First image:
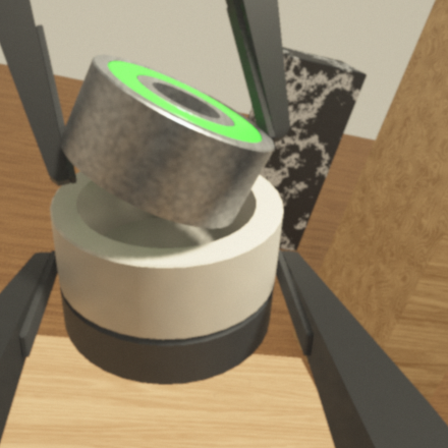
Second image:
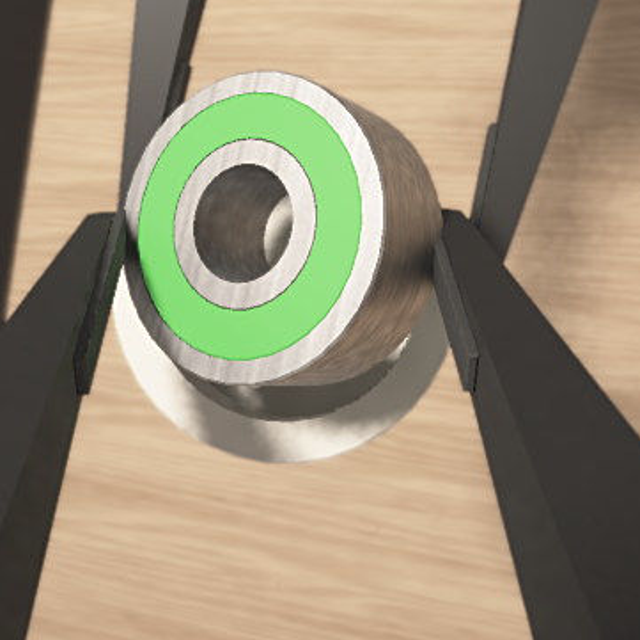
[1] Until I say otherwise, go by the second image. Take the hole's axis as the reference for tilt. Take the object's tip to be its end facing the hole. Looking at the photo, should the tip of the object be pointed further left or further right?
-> It should be pointed further left.
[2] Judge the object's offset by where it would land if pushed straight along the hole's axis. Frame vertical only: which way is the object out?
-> Toward the top
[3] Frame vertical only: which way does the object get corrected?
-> Toward the bottom
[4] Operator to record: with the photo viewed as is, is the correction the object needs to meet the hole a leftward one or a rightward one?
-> Leftward
